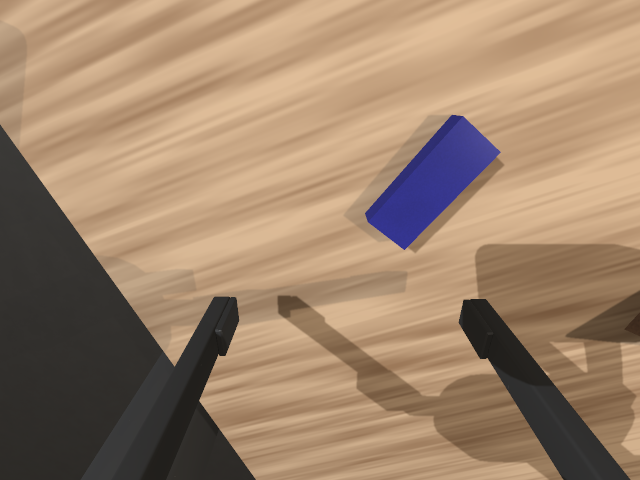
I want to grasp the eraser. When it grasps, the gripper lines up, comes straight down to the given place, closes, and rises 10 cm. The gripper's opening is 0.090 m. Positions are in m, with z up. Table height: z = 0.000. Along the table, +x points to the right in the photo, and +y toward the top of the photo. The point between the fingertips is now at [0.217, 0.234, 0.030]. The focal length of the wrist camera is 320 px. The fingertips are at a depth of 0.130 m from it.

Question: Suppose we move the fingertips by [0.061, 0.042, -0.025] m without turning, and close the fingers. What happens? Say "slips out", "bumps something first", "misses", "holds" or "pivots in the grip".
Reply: bumps something first

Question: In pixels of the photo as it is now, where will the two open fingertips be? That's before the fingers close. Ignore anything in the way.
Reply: [387, 192] and [602, 193]

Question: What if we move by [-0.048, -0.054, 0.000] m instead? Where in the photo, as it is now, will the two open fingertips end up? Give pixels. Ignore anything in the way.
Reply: [150, 400] and [339, 403]

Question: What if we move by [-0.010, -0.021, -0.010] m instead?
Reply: [227, 333] and [422, 335]
